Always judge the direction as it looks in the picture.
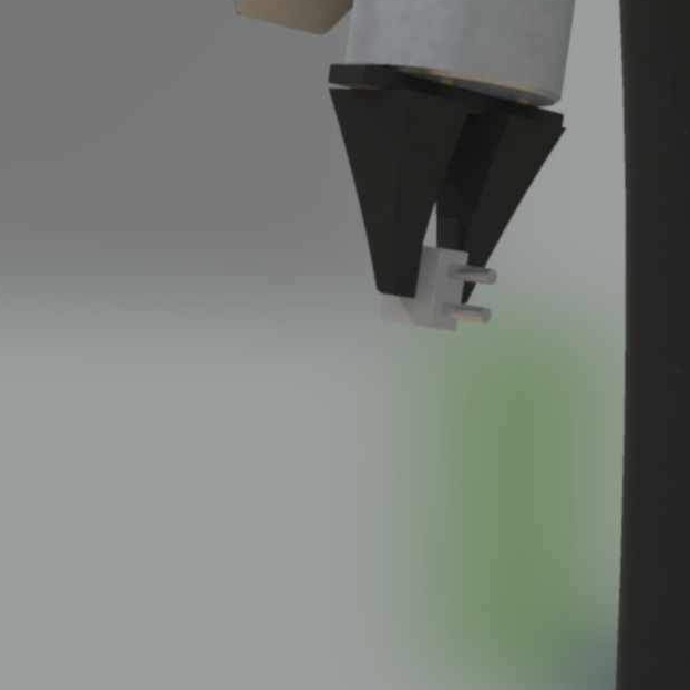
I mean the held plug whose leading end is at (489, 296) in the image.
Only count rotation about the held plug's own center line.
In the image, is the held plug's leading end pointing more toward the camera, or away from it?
Toward
